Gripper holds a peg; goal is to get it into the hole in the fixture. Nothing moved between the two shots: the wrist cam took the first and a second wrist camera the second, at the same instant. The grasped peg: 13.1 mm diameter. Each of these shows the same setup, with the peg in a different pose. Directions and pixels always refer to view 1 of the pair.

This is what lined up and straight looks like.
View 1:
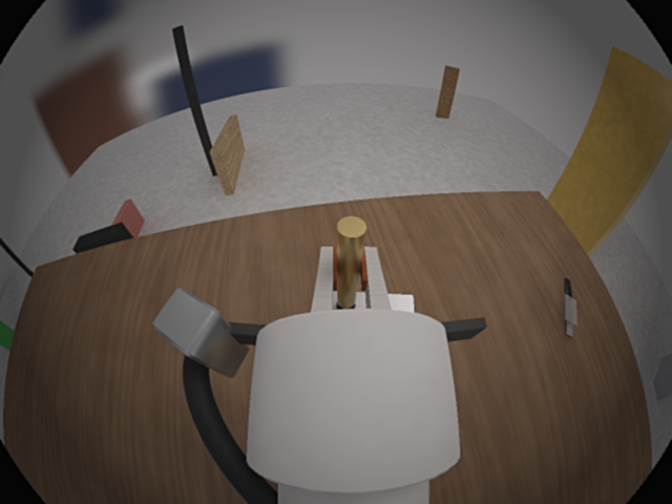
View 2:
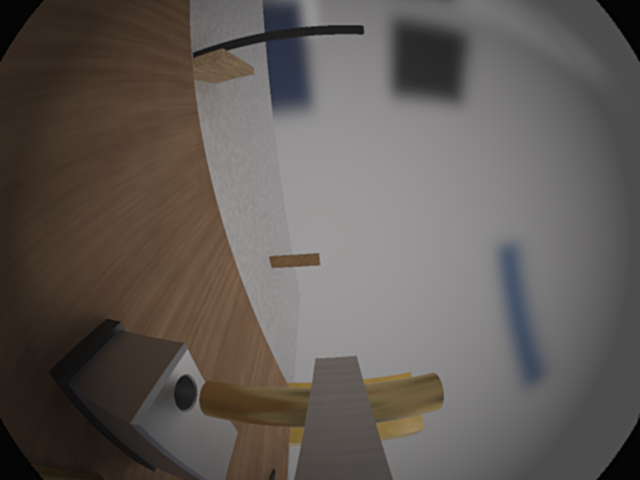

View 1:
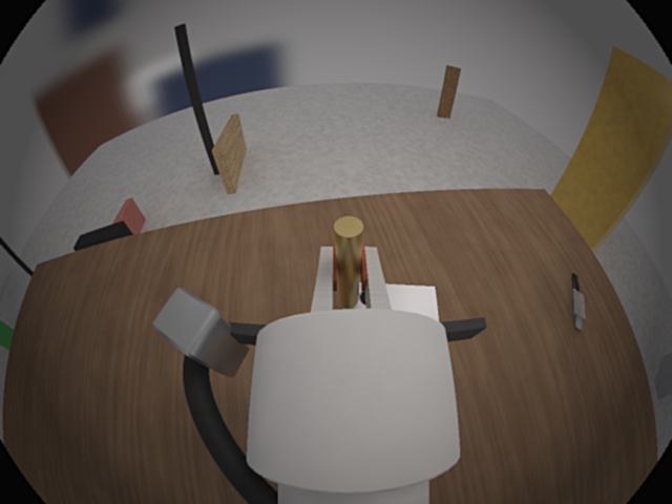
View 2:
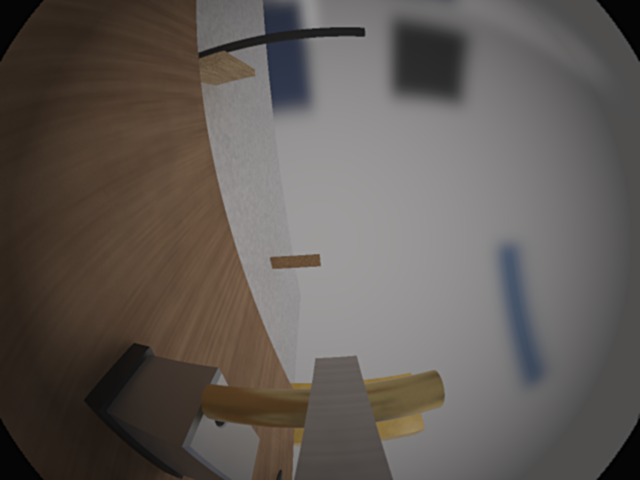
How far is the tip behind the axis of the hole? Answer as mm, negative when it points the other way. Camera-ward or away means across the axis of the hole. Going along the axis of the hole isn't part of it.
-6.4
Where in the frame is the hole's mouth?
[369, 297]

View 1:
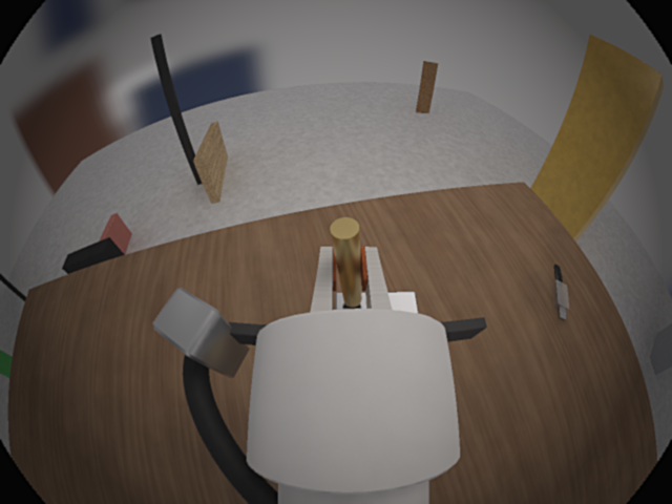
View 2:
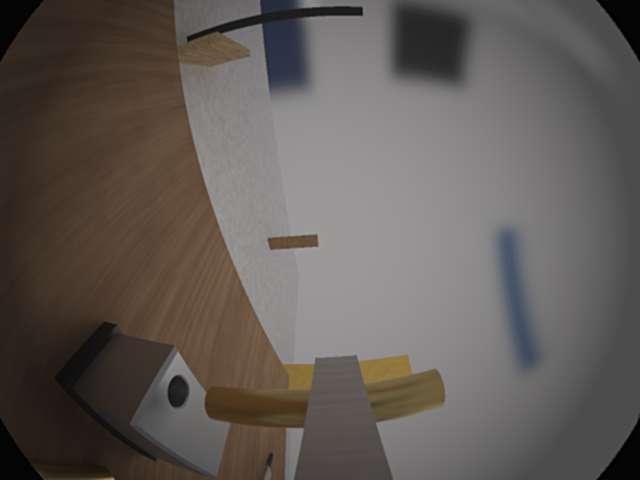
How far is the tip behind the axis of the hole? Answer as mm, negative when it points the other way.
-1.6
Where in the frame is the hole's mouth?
[352, 306]
